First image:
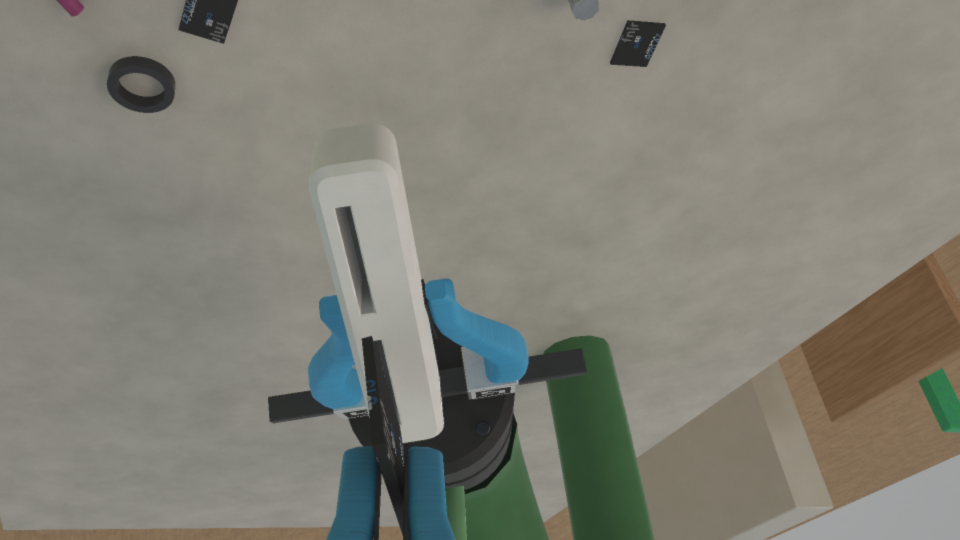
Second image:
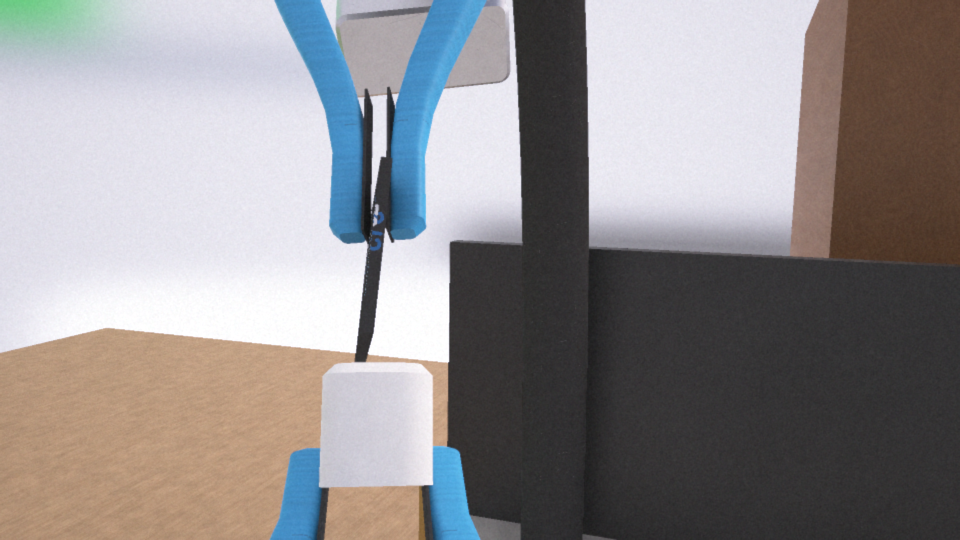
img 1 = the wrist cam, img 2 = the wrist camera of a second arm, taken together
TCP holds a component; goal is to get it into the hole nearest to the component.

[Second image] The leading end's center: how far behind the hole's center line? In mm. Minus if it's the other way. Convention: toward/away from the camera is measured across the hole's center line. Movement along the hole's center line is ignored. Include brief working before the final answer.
The second image: leading end at [363, 350], hole at [361, 377]
The first image: leading end at [381, 383], hole at [385, 385]
Let g be the gap along the axis, d the offset away from the second image's camera, and s the offset to the right in the second image
s ≈ 0.3 mm
In the second image it looks 4.7 mm out along the axis: 0.99 g - 0.12 d = 4.7
In the first image it looks -0.4 mm out along the axis: 0.67 g - 0.73 d - 0.13 s = -0.4
Solving: g = 5.4 mm, d = 5.5 mm
So: 5.5

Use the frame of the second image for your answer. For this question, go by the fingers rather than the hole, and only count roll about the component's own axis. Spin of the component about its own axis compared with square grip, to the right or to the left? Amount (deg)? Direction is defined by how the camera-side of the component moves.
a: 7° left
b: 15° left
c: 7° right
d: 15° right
d

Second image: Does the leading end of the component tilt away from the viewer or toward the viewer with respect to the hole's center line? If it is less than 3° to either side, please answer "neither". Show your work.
Leading end at [363, 350]
30 mm back along its center line: [380, 195]
If it were straight, that would be at [366, 189]
The difference has a component of 4.6 px away from the viewer
At about 1.86 px/mm, that's 4.6 / 1.86 = 2.5 mm
Its back end leans asin(2.5 / 30) = 5° that way, so its leading end points toward the viewer
So: toward

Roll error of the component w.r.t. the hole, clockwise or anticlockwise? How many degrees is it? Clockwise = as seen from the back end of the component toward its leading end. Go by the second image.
anticlockwise, 4°

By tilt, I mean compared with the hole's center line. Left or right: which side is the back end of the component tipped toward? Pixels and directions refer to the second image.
Right

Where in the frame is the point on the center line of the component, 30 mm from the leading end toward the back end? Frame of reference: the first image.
[395, 488]

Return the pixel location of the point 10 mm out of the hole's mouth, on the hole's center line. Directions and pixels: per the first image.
[385, 419]

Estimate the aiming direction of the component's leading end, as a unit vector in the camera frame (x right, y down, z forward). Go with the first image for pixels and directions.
[-0.19, -0.47, 0.86]

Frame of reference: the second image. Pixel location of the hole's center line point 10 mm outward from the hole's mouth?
[362, 318]

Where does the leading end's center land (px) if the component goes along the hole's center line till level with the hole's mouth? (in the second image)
[362, 381]

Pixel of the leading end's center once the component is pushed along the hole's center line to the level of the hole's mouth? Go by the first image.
[381, 366]

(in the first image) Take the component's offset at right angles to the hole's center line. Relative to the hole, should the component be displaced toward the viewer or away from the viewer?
Away from the viewer

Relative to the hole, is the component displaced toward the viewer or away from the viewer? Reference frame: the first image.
Toward the viewer
